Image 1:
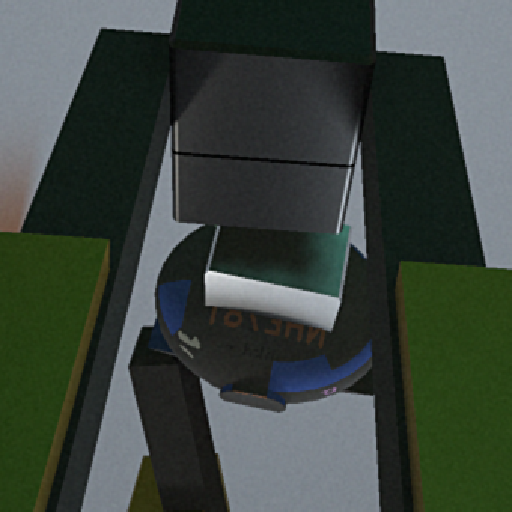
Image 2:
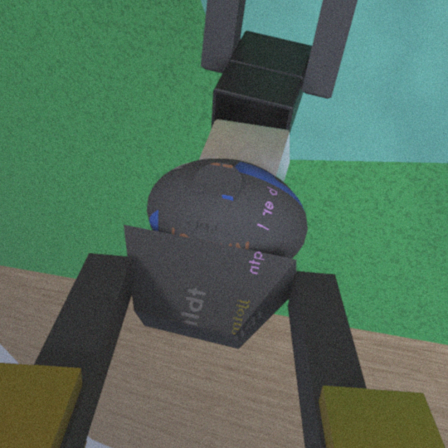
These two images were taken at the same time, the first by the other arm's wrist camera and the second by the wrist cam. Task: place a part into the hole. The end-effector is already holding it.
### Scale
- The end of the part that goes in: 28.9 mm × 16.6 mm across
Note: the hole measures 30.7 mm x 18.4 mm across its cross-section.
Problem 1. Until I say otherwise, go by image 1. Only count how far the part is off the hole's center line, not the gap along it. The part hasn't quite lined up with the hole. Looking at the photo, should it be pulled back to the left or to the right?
It should be pulled back to the left.
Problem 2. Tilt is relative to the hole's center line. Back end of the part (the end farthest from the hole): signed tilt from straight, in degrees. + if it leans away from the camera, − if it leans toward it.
11°
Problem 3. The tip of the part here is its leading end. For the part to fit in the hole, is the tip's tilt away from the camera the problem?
No
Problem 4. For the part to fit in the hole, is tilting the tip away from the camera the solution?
Yes
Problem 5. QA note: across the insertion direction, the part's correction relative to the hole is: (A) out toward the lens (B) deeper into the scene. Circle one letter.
B
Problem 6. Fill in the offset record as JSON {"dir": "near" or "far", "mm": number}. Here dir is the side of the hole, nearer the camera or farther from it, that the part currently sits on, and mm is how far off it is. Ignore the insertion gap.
{"dir": "near", "mm": 4.0}
